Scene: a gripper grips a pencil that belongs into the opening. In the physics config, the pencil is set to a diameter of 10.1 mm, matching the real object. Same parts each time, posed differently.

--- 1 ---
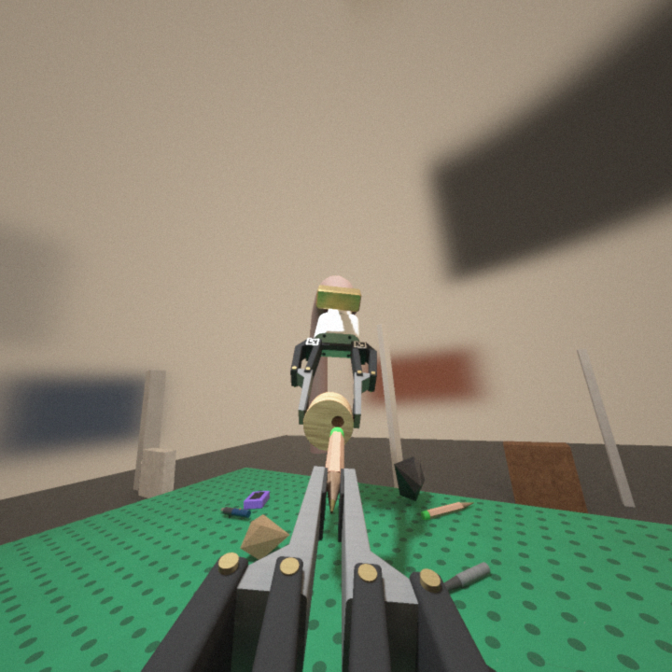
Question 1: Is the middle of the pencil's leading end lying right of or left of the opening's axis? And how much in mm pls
0 mm
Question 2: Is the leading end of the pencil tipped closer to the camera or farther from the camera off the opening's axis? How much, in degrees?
0 degrees
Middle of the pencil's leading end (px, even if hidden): (337, 433)
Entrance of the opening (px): (337, 422)
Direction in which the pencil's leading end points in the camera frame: [0.03, 0.04, 1.00]

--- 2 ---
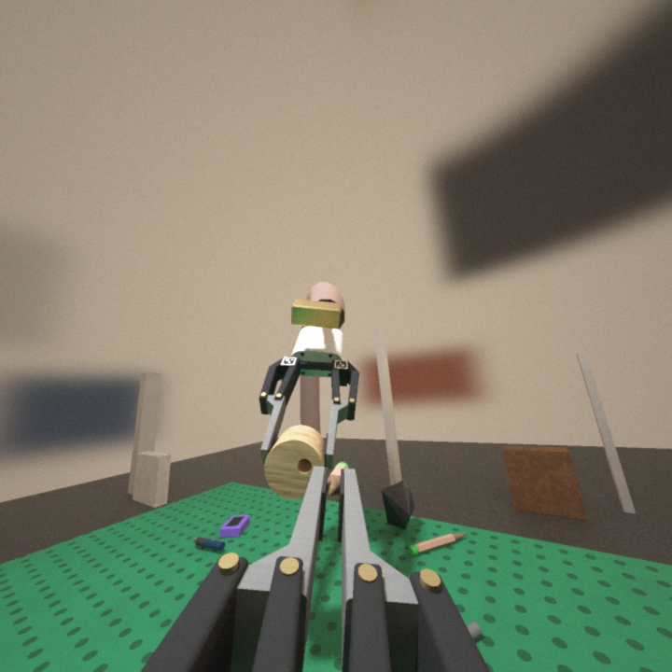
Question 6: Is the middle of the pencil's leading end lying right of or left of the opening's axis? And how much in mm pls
28 mm right
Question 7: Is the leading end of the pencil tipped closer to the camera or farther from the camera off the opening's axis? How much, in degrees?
19 degrees farther
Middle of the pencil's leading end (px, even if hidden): (342, 469)
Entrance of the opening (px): (304, 466)
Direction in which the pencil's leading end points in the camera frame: [0.08, 0.38, 0.92]

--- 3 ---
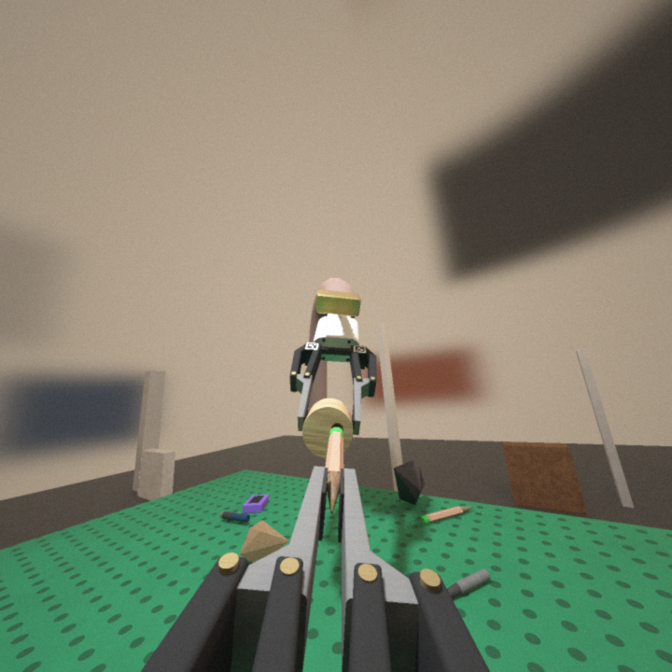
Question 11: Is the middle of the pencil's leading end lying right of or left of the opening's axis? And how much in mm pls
0 mm
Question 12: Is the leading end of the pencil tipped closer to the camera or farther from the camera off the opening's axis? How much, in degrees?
0 degrees
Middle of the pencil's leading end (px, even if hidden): (336, 433)
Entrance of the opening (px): (337, 429)
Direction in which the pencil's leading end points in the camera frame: [0.02, 0.03, 1.00]

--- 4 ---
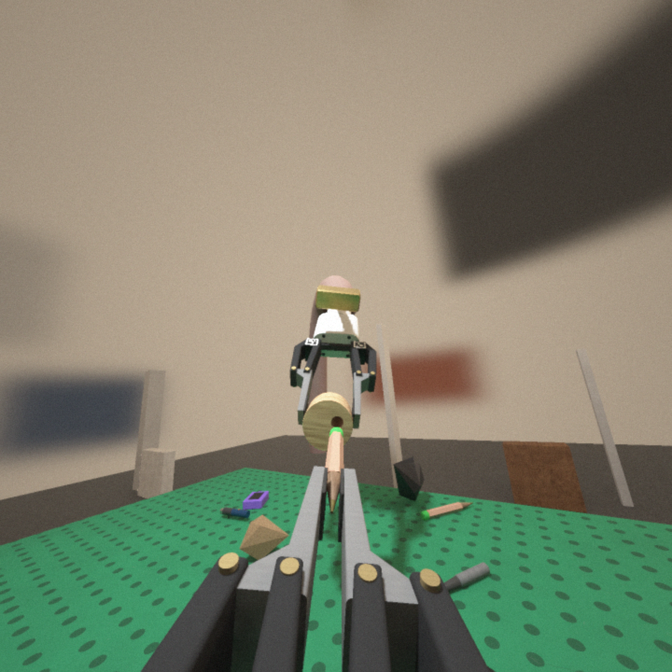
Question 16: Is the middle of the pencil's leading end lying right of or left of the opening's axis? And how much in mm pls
0 mm
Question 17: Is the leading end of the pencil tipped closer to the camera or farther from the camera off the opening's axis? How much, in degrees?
0 degrees
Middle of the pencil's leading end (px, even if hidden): (336, 433)
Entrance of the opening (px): (337, 422)
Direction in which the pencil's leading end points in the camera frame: [0.02, 0.03, 1.00]

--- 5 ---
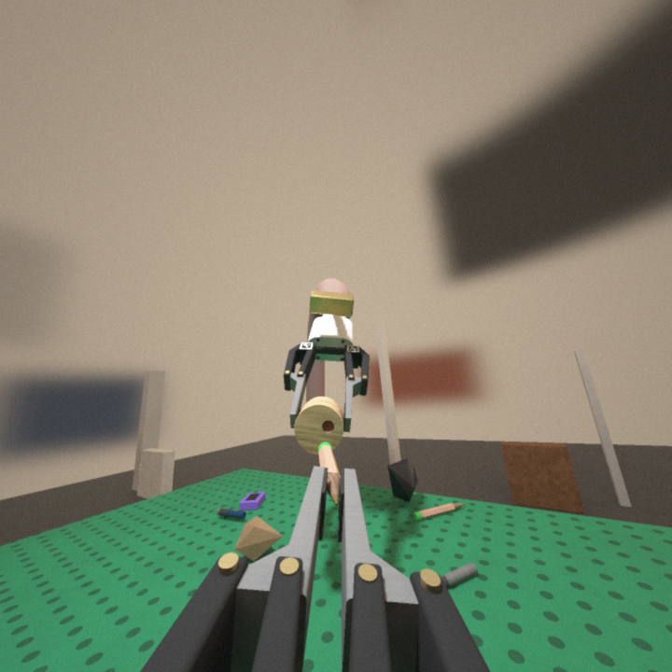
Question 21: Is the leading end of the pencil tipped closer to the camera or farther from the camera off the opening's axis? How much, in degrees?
10 degrees farther
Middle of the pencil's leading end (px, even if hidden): (325, 449)
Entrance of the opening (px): (328, 426)
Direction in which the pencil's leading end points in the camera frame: [-0.10, 0.19, 0.98]

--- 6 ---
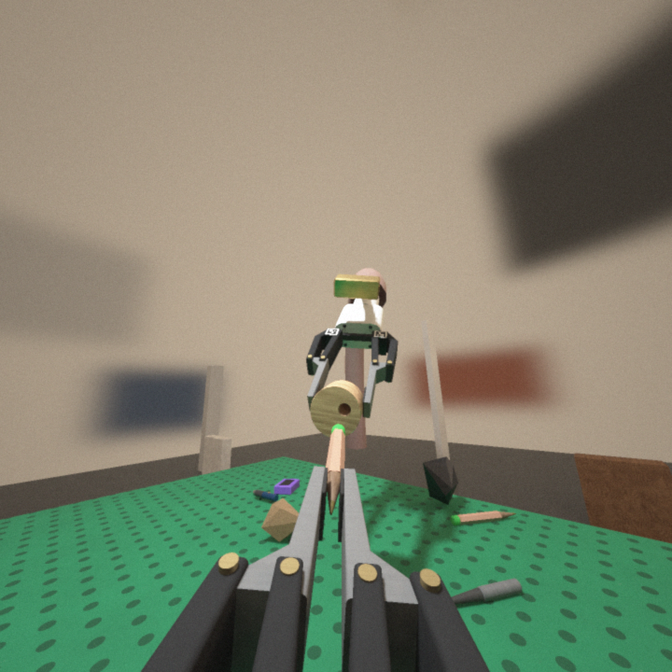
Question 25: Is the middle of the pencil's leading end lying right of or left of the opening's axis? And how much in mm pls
1 mm left
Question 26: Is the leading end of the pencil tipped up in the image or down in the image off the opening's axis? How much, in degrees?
2 degrees up
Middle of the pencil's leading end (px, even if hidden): (338, 430)
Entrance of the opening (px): (344, 409)
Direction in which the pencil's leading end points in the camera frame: [0.04, 0.00, 1.00]

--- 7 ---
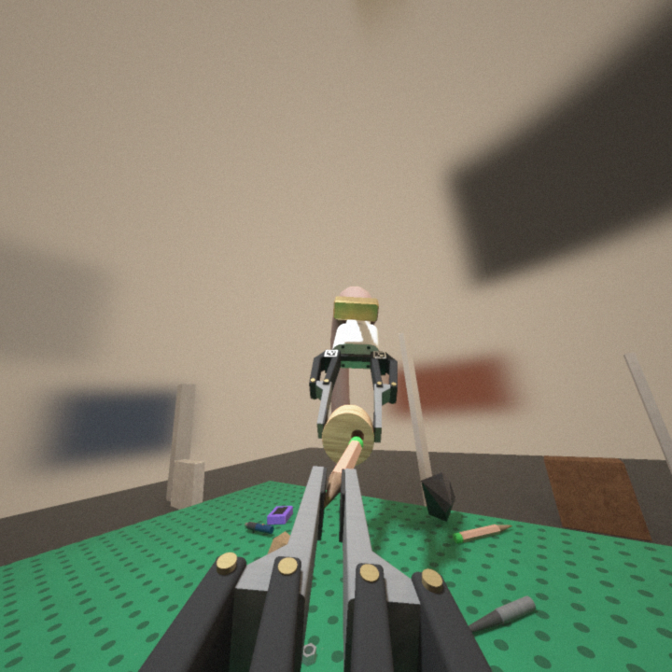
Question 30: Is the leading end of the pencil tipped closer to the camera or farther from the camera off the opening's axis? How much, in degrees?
2 degrees farther
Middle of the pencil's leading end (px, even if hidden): (356, 443)
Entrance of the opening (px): (357, 436)
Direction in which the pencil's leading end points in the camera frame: [0.23, 0.13, 0.97]
